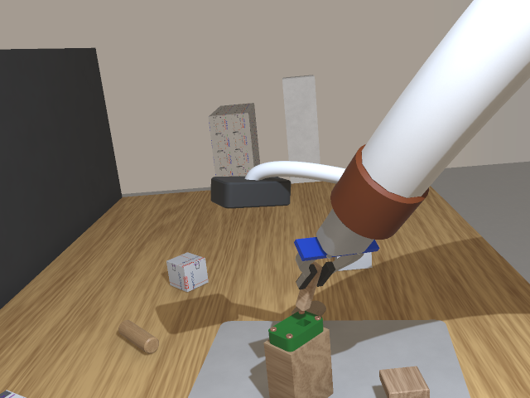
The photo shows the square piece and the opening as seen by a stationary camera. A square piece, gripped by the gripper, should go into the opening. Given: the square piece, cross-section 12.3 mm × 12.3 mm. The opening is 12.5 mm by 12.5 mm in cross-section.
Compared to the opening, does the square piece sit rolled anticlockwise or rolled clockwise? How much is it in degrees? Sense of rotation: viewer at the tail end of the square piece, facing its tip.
Can't tell exactly from this view: probably between 28.0 degrees clockwise and 11.0 degrees anticlockwise. A closer look or another angle would help.
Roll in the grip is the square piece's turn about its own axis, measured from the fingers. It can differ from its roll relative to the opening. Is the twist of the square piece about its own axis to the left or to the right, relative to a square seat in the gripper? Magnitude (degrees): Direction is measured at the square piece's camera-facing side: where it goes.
Unclear from this view: probably between 5.0 degrees right and 45.0 degrees right. I'd look again from closer, or from another side.
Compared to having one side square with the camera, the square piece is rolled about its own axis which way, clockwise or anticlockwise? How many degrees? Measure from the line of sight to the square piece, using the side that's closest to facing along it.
Hard to tell from this view: somewhere between 40.0 degrees clockwise and 1.0 degrees clockwise. I'd look again from closer, or from another side.
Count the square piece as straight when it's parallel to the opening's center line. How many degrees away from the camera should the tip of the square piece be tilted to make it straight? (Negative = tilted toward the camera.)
-12.6°
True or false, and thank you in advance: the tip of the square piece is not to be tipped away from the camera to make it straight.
True
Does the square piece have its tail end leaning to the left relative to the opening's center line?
no
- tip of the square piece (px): [302, 306]
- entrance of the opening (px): [303, 322]
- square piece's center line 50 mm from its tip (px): [314, 268]
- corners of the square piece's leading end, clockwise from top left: [295, 305], [302, 302], [309, 308], [302, 311]
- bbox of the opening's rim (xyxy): [295, 318, 311, 327]
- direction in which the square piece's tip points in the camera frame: [-0.20, 0.85, 0.48]
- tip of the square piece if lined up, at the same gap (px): [302, 307]
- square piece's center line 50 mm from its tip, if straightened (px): [298, 262]
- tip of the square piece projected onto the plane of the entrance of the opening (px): [303, 322]
